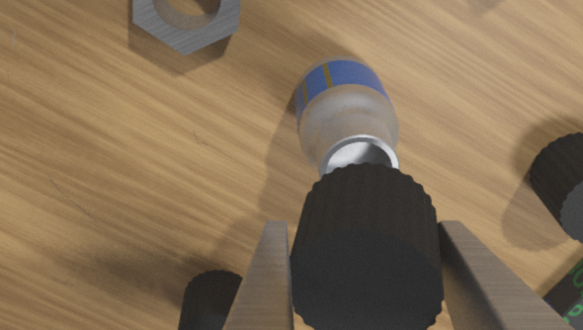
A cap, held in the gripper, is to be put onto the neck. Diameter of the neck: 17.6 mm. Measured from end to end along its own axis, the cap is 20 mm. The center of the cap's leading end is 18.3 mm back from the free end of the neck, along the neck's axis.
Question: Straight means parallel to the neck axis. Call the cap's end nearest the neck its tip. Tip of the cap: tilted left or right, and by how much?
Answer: Right by 11°

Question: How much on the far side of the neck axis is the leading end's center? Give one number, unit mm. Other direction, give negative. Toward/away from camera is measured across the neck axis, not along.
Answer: -0.7

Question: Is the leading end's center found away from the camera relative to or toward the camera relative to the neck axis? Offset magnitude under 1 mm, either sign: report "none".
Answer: none

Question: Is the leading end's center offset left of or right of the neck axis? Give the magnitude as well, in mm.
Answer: Left, 0.9 mm

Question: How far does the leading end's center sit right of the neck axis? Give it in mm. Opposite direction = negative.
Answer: -0.9

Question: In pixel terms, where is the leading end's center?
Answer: (367,219)

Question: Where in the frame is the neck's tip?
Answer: (359,171)

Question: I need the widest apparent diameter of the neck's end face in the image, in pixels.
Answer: 81 px

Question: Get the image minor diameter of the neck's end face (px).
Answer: 68 px

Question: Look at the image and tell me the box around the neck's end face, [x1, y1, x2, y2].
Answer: [319, 135, 399, 204]

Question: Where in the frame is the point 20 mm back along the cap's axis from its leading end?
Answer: (361,291)

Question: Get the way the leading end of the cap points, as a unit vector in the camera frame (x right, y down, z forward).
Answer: [0.24, -0.45, 0.86]

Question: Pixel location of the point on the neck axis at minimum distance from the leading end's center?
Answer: (373,221)

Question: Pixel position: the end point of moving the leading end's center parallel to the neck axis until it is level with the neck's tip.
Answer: (354,169)
